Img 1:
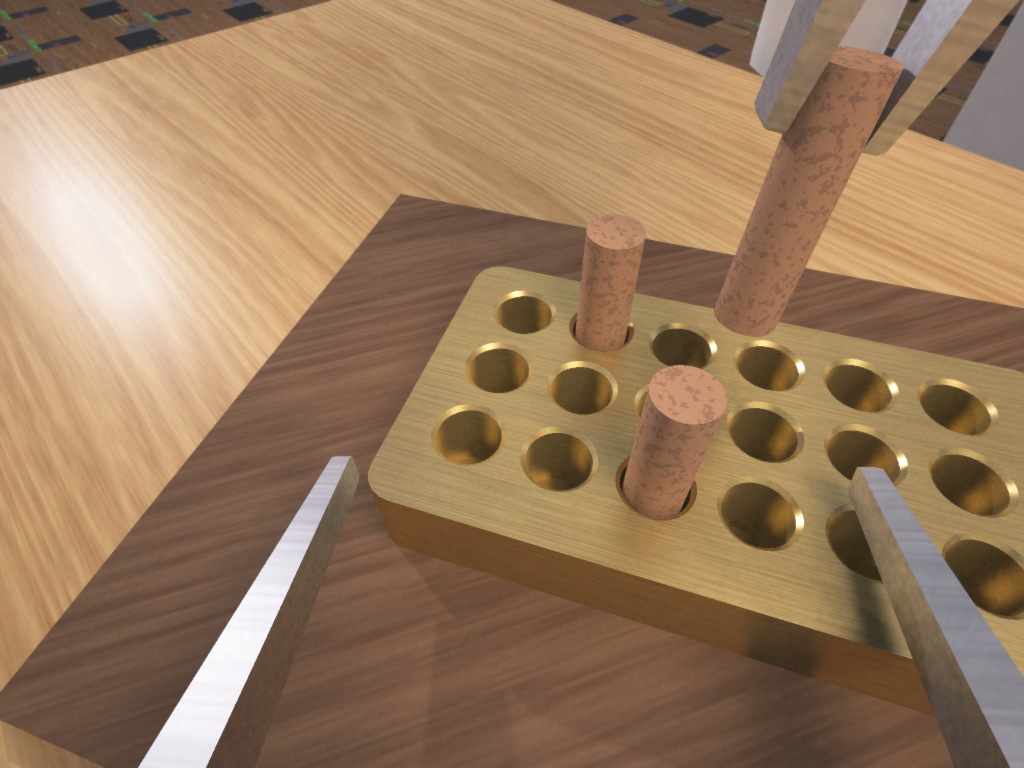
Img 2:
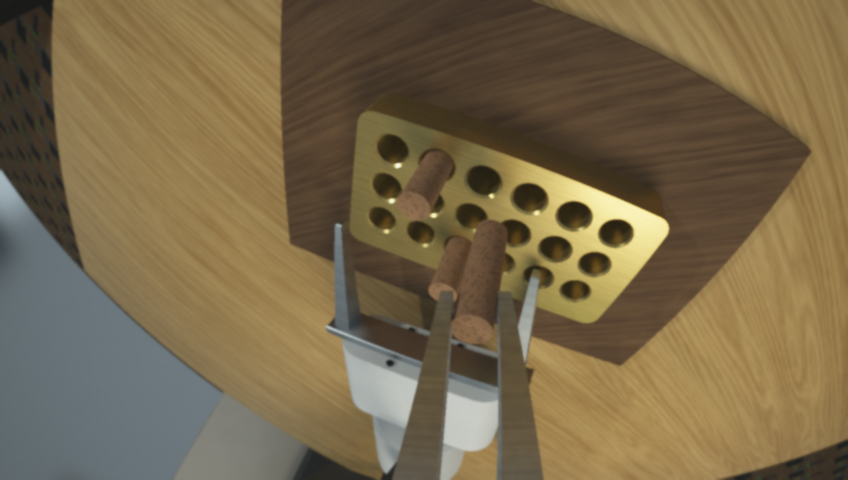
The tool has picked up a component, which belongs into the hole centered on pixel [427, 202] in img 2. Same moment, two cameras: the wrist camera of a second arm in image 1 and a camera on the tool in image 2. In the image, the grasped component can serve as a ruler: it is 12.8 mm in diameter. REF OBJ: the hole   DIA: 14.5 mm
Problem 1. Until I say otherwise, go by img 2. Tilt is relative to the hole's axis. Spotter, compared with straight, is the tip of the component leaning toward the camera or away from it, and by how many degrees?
Away from the camera, 6°

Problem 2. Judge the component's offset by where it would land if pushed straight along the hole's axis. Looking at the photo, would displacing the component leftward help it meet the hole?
Yes

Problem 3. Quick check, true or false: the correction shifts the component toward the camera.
False

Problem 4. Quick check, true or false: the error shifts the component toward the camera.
True

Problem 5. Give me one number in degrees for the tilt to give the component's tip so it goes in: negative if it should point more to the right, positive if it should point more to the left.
-2°
